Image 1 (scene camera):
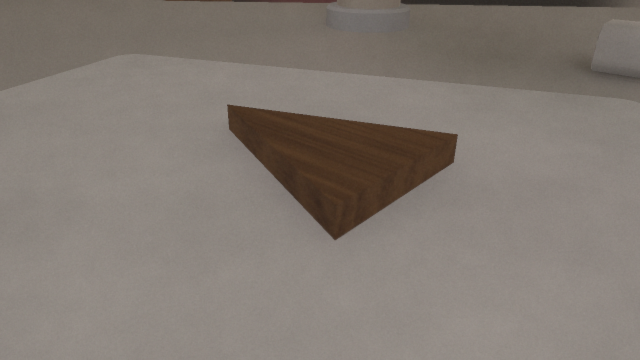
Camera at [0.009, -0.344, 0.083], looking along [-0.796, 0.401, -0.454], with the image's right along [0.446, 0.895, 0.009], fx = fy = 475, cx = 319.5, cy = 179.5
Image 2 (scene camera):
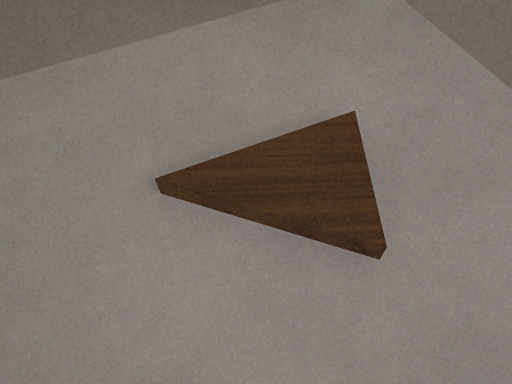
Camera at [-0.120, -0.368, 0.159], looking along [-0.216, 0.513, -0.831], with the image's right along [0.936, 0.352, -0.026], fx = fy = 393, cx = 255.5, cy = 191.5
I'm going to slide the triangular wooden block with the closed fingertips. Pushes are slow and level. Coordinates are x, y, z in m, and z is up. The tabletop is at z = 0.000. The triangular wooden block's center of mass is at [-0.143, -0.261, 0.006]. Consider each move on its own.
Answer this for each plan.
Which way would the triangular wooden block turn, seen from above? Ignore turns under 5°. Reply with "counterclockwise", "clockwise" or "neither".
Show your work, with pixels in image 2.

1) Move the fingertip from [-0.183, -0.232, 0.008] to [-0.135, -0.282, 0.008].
Center of mass: [296, 181]
Path: [241, 115] to [300, 220]
Looking along the push, its line passes 0.008 m right of the center of mass.
Pushing on the right turns it counterclockwise.
Answer: counterclockwise

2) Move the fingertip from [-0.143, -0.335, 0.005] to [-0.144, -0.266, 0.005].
Center of mass: [296, 181]
Path: [239, 330] to [292, 189]
Looking along the push, its line passes 0.001 m left of the center of mass.
That leaves almost no lever to turn it.
Answer: neither
